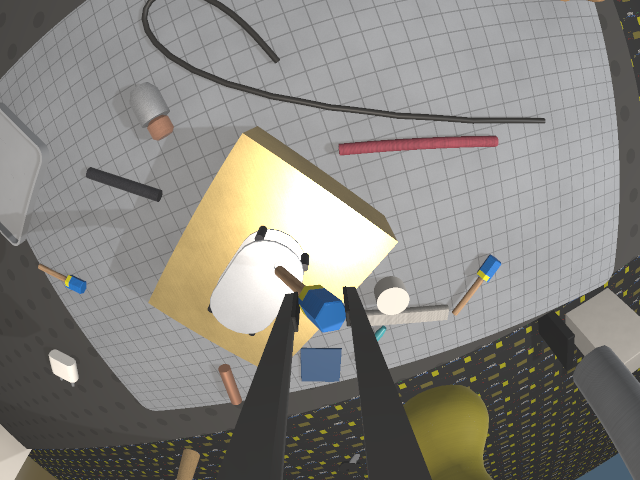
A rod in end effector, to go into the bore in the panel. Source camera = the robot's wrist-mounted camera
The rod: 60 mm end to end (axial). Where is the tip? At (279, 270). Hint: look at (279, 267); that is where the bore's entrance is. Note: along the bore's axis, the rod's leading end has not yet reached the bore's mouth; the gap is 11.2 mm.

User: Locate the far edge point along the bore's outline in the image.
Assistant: (278, 271)
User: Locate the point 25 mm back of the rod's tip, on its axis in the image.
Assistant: (297, 286)
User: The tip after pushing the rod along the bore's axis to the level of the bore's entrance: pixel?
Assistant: (281, 261)
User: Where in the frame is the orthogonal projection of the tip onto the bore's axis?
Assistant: (277, 277)
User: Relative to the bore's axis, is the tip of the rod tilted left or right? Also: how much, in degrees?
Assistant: 23 degrees left
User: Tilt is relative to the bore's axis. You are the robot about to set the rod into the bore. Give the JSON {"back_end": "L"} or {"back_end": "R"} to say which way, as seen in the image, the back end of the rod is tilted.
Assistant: {"back_end": "R"}
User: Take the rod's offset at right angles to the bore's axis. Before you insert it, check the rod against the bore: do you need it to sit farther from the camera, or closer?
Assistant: Farther
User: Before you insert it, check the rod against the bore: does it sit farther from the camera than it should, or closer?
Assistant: Closer
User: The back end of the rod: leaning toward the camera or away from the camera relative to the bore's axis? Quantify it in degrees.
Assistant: 17 degrees toward
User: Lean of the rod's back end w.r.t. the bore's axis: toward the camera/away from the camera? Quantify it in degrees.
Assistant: 17 degrees toward
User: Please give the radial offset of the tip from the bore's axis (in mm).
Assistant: 4.1
